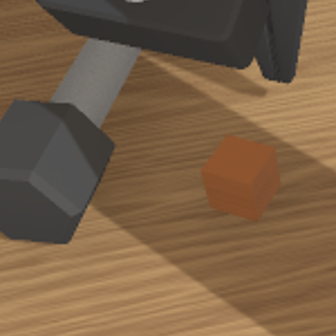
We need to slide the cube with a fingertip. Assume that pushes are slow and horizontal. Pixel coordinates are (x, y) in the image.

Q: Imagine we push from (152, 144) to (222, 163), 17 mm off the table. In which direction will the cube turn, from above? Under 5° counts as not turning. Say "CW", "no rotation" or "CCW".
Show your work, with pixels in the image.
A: In the image, it goes mostly right.
The center of mass is at (242, 177). Projected to the push's height, it's at (240, 168).
The push's line passes through the center of mass.
Pushing right, through the center of mass, slides it with almost no turn.
Answer: no rotation
